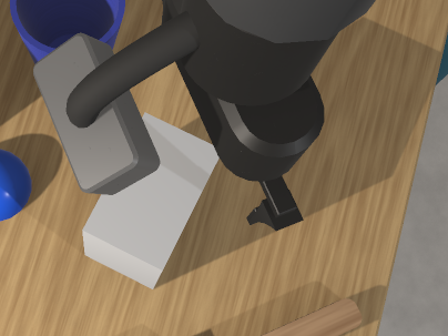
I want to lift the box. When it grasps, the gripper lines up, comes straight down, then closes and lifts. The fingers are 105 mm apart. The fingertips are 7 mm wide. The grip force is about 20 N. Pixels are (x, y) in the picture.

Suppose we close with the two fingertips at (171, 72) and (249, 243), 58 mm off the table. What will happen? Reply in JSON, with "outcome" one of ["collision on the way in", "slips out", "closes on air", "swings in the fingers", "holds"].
{"outcome": "slips out"}
